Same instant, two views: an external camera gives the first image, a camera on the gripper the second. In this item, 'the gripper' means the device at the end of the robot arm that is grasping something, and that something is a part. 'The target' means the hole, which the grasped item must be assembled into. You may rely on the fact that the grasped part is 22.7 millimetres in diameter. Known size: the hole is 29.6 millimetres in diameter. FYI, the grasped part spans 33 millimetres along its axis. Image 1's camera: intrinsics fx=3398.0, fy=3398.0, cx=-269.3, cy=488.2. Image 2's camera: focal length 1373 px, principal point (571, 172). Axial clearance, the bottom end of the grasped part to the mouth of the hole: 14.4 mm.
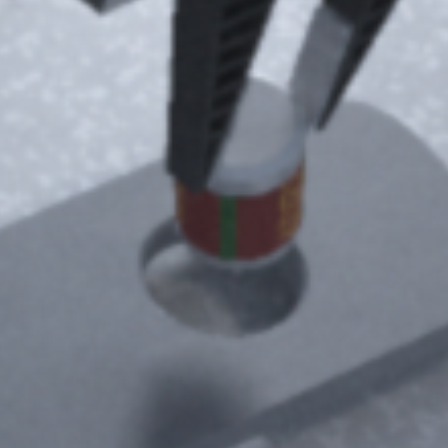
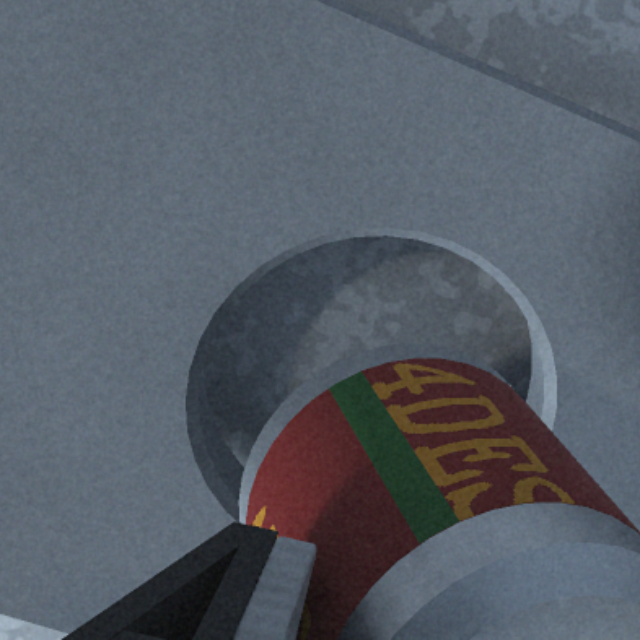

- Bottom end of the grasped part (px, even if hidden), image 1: (238, 221)
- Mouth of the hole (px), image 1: (223, 272)
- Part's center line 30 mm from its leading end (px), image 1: (239, 128)
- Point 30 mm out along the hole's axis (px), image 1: (249, 160)
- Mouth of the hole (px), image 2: (376, 404)
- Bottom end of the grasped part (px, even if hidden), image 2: (385, 472)
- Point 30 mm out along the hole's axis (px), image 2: (396, 590)
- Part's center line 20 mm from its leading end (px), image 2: (473, 619)
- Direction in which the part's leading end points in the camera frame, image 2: [-0.39, -0.27, 0.88]
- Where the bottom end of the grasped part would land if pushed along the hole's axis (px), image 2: (377, 397)
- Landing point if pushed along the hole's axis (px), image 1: (226, 274)
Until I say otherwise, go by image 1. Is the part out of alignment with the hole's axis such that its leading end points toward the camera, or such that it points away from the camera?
Away
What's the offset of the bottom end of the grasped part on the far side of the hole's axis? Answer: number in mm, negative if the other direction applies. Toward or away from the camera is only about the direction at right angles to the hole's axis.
0
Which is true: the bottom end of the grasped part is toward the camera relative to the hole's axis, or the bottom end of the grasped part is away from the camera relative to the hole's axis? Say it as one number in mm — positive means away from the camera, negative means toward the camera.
0
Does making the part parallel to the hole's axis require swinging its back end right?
Yes
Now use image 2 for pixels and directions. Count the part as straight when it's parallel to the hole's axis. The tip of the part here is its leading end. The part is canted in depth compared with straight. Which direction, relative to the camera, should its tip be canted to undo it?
Away from the camera
